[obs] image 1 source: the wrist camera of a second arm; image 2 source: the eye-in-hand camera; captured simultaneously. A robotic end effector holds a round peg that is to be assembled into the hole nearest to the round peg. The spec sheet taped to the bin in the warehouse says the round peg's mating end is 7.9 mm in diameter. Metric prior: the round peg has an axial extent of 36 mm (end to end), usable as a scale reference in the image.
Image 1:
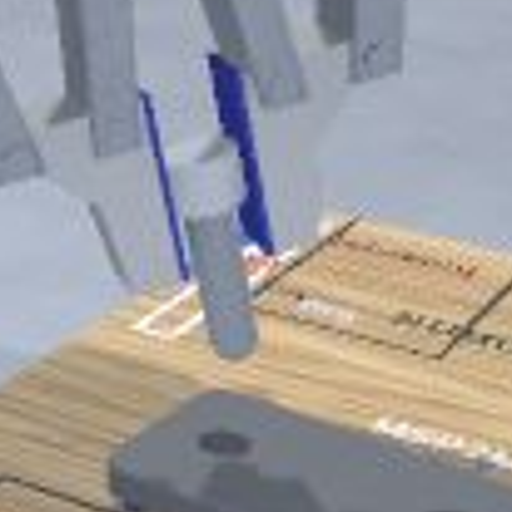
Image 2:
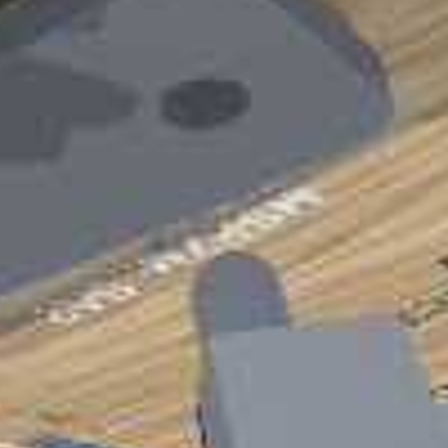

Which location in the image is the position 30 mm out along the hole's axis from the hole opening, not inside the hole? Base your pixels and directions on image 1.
[239, 275]
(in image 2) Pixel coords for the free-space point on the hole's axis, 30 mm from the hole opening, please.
[240, 422]
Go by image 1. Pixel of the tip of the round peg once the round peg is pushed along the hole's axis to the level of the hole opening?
[230, 439]
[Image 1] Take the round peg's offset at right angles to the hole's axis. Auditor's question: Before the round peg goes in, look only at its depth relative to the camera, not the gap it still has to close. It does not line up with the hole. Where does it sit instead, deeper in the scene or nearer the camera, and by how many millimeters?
Deeper in the scene, 1.1 mm
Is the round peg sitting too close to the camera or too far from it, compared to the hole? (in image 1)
Too far
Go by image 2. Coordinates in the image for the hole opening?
[203, 107]
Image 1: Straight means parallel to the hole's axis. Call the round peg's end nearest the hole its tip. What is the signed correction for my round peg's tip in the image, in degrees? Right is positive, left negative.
-14.8°
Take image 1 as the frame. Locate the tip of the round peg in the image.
[237, 357]
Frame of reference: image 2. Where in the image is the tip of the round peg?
[228, 262]
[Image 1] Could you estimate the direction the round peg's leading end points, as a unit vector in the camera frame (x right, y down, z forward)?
[0.21, 0.87, 0.45]
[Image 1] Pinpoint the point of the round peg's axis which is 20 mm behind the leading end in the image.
[214, 245]
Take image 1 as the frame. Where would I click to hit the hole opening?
[224, 442]
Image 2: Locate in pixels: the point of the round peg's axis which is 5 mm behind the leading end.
[239, 307]
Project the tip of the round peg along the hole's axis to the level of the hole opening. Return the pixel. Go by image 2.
[208, 114]
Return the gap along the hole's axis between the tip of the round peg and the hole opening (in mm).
15.2
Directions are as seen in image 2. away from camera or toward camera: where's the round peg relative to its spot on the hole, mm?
away from camera, 1.3 mm
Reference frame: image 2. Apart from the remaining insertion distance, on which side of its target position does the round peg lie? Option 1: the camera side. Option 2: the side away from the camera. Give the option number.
2
